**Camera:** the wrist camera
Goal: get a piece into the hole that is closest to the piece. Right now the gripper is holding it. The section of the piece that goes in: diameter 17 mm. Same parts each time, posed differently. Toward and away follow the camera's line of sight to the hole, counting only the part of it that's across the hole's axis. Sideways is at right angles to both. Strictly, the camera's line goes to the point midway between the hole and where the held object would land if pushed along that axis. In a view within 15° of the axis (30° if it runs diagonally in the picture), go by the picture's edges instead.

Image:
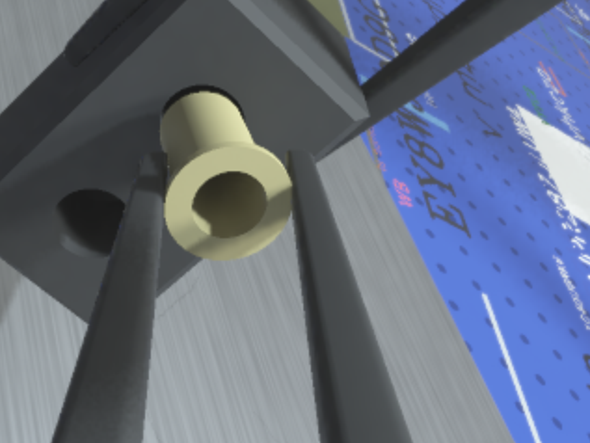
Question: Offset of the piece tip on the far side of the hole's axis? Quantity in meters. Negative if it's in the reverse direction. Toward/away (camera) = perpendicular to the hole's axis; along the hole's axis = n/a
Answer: -0.0001
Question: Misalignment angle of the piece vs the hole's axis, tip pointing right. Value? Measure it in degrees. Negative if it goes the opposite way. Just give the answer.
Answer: -10
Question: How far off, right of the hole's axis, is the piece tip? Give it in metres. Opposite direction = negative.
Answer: -0.0002
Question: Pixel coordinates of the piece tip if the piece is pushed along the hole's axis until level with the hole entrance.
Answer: [201, 123]
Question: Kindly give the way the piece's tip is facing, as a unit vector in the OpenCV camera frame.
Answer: [-0.19, -0.43, 0.88]

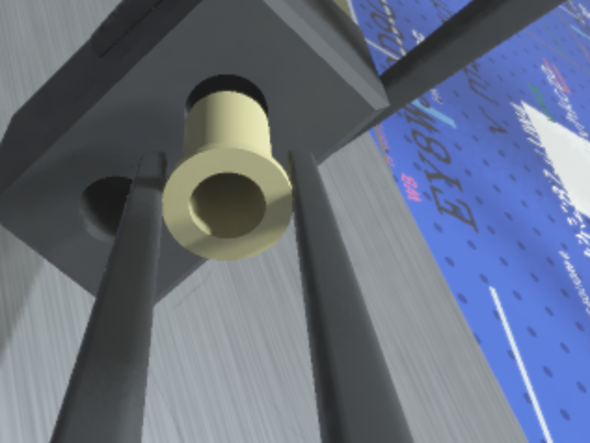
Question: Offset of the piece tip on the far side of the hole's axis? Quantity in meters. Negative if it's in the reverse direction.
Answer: 0.0000
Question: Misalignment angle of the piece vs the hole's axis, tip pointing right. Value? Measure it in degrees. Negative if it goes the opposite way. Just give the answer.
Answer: 0
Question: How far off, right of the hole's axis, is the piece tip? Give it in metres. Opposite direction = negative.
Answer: 0.0000
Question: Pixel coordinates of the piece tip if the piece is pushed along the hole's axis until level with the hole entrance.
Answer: [226, 112]
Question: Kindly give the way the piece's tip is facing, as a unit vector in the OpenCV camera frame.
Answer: [-0.01, -0.44, 0.90]

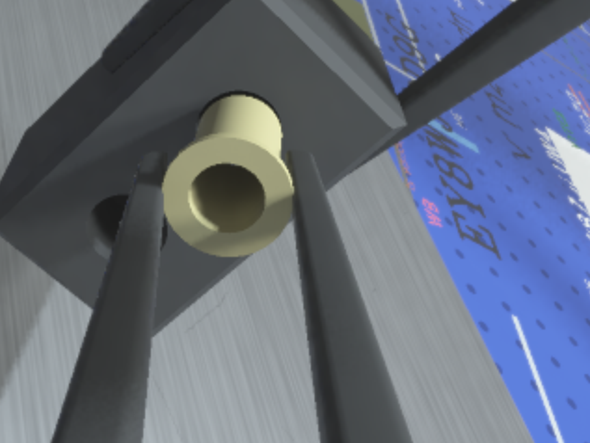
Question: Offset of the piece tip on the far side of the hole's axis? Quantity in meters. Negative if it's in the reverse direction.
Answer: 0.0000
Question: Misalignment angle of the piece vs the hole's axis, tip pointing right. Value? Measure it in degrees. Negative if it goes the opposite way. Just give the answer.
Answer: 4
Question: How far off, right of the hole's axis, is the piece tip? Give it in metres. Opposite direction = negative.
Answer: 0.0002
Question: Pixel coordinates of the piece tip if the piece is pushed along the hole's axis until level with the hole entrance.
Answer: [239, 130]
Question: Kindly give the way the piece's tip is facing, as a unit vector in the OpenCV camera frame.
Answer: [0.08, -0.36, 0.93]

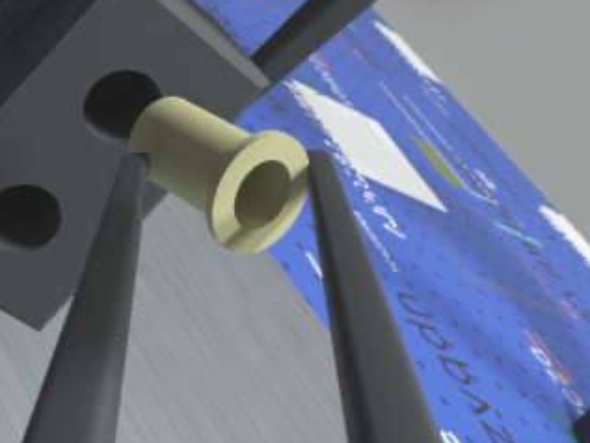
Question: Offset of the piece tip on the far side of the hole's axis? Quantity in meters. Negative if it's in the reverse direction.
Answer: -0.0002
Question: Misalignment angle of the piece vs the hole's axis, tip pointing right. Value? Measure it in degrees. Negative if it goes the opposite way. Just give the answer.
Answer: -20
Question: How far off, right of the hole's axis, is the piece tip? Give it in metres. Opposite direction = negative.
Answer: 0.0045
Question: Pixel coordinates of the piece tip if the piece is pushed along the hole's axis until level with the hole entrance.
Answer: [141, 97]
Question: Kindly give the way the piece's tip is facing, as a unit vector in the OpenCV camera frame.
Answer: [-0.64, -0.33, 0.70]

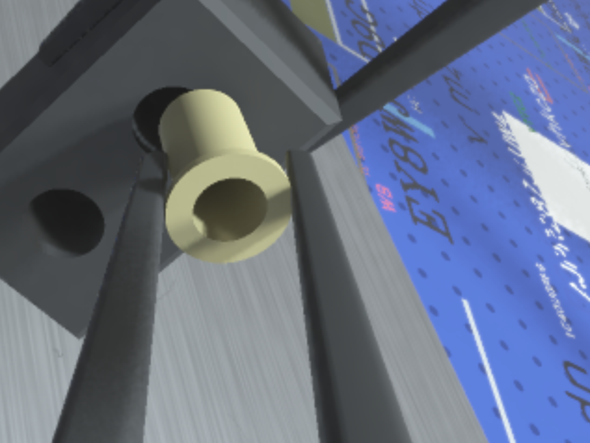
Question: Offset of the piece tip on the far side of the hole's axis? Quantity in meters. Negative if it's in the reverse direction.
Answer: -0.0018
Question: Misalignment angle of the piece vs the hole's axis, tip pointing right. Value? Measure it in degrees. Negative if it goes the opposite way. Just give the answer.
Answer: -11
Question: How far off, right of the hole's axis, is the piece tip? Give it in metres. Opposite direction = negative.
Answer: 0.0054
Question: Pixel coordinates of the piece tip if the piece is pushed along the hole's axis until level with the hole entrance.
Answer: [201, 119]
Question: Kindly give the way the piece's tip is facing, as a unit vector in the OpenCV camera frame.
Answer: [-0.20, -0.48, 0.85]

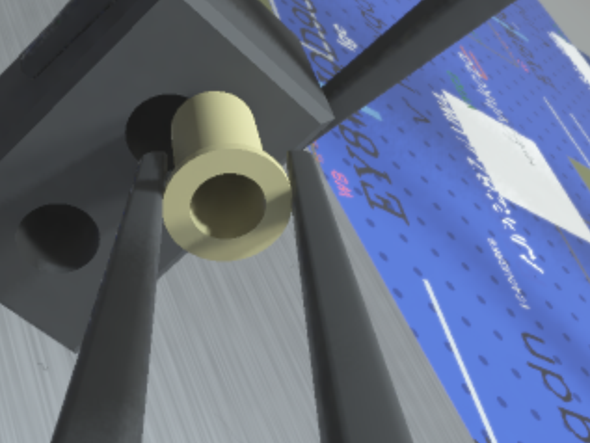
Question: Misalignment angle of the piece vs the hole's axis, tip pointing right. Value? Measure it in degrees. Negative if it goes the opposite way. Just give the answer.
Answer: 0
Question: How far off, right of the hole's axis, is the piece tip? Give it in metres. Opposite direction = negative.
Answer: 0.0090
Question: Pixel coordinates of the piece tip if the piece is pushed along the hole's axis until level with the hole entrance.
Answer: [212, 126]
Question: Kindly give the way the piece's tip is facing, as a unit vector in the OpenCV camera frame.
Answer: [-0.11, -0.44, 0.89]

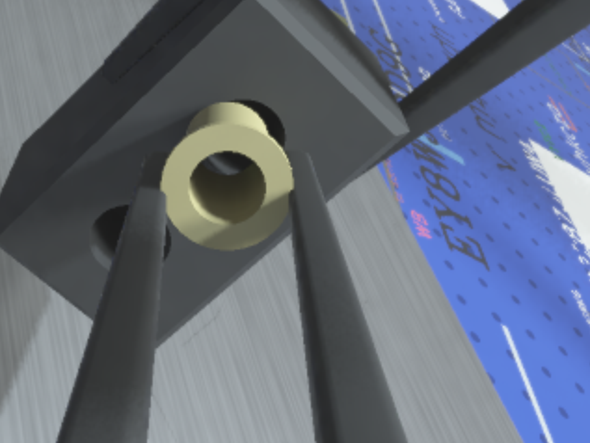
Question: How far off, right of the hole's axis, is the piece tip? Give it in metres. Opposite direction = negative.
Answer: -0.0032
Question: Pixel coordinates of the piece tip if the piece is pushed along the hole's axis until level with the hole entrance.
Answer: [226, 139]
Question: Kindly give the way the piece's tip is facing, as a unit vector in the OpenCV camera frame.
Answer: [-0.01, -0.24, 0.97]

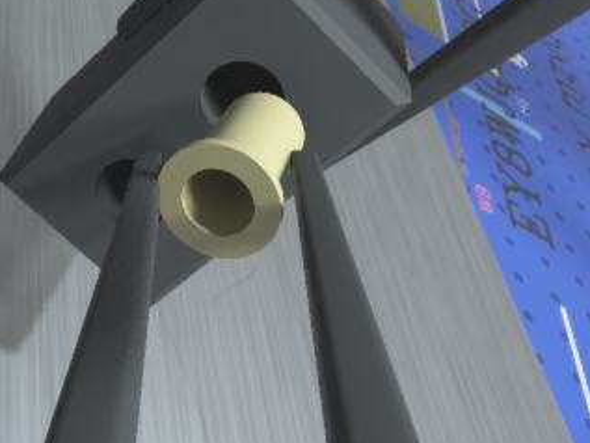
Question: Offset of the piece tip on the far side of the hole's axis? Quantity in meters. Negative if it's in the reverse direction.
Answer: 0.0025
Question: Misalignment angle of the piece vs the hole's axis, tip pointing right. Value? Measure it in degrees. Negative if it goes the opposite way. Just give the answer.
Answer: 10
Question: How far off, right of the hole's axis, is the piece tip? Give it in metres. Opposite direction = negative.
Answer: 0.0054
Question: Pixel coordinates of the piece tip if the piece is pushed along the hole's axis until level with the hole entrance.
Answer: [265, 116]
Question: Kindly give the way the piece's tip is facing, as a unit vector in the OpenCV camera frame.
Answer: [0.29, -0.41, 0.87]
